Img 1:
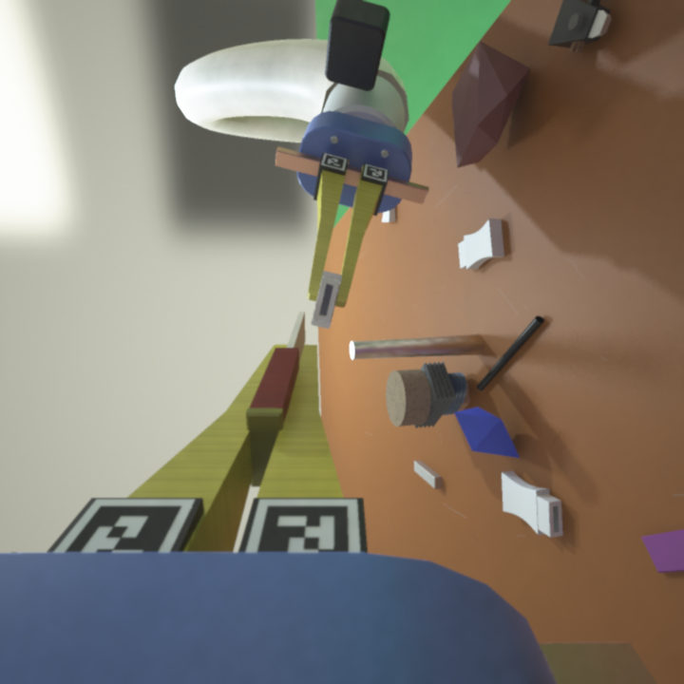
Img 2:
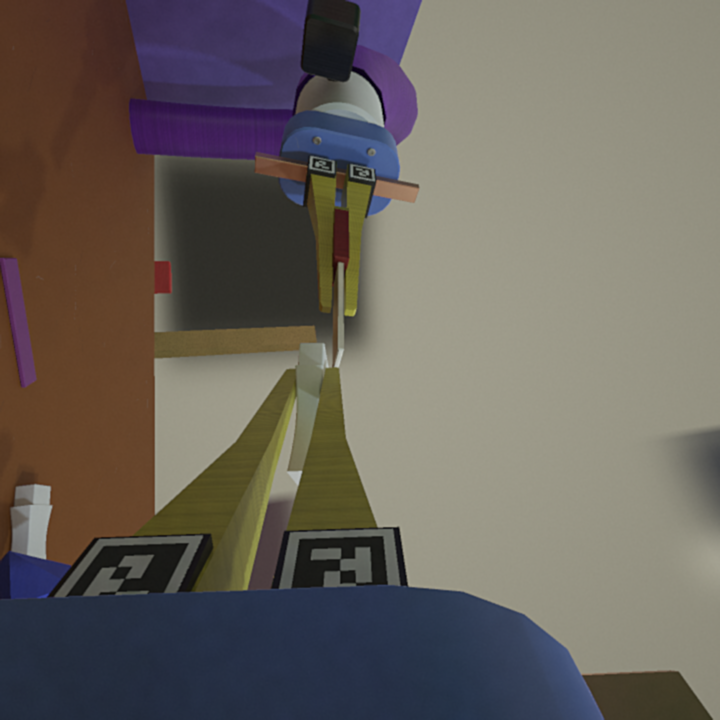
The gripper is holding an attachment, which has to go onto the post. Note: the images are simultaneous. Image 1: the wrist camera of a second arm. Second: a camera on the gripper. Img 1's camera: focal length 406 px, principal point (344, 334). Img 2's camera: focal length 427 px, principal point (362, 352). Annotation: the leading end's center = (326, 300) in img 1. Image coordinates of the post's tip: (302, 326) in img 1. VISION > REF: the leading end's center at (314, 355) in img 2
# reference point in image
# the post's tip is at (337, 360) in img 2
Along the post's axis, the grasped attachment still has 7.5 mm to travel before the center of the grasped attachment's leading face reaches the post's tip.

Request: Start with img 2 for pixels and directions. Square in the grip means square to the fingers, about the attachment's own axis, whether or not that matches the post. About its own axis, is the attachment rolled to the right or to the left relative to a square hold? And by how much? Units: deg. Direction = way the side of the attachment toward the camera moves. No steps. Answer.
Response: 0 degrees

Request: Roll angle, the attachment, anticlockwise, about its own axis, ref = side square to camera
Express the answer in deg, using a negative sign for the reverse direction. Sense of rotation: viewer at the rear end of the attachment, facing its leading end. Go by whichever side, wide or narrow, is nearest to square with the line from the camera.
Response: +7

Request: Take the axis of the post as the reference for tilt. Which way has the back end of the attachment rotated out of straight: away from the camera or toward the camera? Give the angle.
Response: Away from the camera, 13°

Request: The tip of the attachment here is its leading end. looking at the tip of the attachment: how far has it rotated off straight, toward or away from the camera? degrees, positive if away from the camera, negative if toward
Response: -13°

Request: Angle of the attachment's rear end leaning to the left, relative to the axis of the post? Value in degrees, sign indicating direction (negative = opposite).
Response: +1

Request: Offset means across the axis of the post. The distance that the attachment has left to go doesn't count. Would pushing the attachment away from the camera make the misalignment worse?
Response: No

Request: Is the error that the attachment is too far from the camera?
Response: No

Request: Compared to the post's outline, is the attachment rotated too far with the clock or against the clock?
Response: against

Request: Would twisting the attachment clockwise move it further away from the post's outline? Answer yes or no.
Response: No

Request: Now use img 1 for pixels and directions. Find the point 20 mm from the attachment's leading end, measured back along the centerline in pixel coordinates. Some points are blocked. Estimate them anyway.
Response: (326, 299)

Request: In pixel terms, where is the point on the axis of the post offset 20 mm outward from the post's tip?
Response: (305, 314)

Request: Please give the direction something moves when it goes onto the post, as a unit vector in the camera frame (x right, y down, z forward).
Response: [0.01, 0.31, -0.95]

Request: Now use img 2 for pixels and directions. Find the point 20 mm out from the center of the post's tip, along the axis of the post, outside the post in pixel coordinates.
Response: (337, 400)

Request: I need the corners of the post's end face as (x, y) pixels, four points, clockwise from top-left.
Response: (339, 350), (342, 350), (336, 369), (333, 369)

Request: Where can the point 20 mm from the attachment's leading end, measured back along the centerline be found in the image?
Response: (312, 404)

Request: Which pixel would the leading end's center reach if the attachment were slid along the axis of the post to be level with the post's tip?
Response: (315, 340)

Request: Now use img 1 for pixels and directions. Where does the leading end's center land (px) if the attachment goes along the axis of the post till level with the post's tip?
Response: (325, 304)
